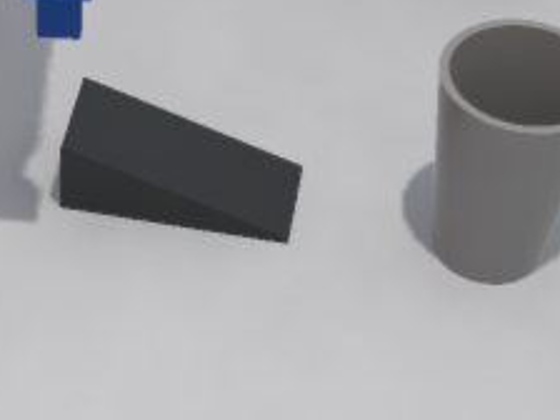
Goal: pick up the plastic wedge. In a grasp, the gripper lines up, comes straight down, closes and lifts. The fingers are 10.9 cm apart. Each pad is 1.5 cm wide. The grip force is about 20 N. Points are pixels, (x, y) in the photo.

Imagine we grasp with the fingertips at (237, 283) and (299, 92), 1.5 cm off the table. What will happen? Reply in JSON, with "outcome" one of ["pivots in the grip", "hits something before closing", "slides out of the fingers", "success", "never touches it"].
{"outcome": "never touches it"}
